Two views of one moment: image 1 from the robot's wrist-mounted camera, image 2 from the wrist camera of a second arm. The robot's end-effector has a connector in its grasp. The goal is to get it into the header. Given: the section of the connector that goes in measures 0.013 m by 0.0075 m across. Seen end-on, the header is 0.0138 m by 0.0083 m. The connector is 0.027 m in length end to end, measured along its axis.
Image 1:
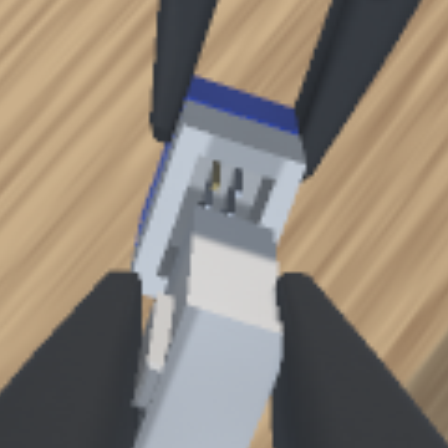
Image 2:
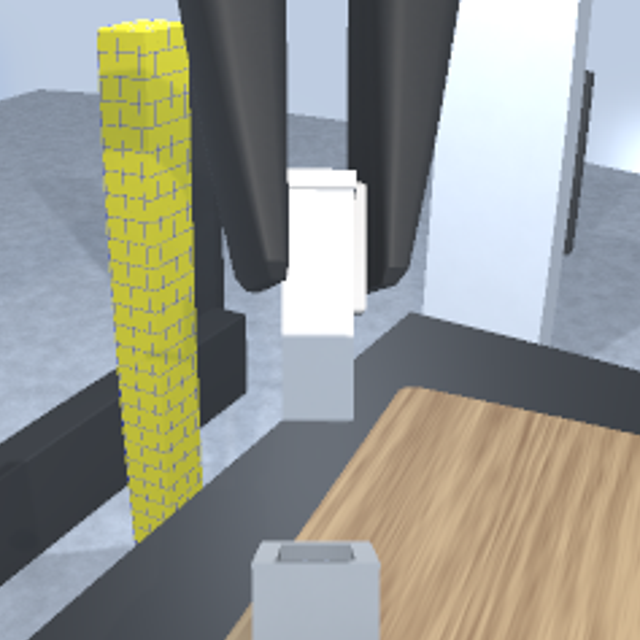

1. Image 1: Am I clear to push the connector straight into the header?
Yes. It's lined up and straight, so slide it straight in.
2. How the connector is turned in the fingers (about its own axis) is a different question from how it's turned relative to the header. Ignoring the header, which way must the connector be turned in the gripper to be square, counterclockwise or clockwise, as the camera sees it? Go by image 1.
It must be turned counterclockwise in the gripper.
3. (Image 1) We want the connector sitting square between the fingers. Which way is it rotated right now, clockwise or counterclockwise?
Right now it's rotated clockwise, by 18°.
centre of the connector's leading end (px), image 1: (211, 279)
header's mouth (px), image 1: (215, 228)
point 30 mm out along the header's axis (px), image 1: (213, 344)
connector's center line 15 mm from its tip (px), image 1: (209, 343)
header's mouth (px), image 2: (315, 551)
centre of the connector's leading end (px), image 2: (317, 421)
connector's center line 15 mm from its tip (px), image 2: (318, 288)
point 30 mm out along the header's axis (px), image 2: (315, 283)
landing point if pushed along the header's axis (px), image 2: (317, 550)
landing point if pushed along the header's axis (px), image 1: (212, 229)
